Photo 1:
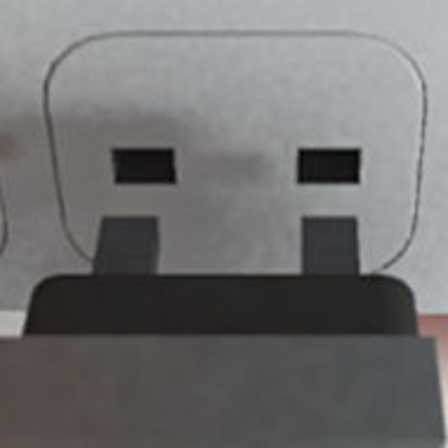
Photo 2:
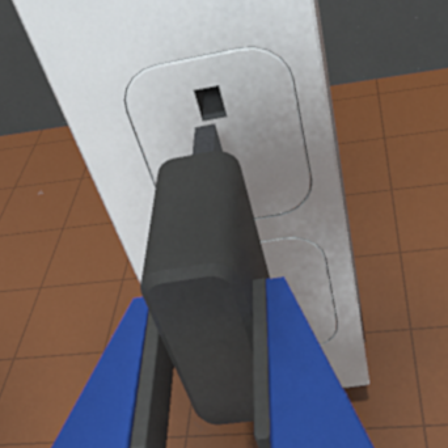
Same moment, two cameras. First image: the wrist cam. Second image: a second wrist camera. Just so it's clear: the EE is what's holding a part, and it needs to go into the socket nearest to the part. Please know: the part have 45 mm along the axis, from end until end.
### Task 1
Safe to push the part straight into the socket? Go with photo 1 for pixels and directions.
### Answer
Yes. It's lined up and straight, so push it straight in.
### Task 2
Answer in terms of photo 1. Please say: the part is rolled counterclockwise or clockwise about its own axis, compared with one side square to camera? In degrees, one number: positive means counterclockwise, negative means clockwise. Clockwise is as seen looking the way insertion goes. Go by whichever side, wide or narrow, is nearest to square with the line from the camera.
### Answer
5
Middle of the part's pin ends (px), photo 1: [229, 227]
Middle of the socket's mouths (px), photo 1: [236, 166]
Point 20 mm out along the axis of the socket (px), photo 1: [228, 273]
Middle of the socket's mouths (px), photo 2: [222, 146]
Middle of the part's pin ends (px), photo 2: [221, 181]
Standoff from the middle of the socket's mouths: 11.9 mm
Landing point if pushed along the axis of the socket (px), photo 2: [222, 147]
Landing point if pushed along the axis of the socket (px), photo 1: [234, 166]
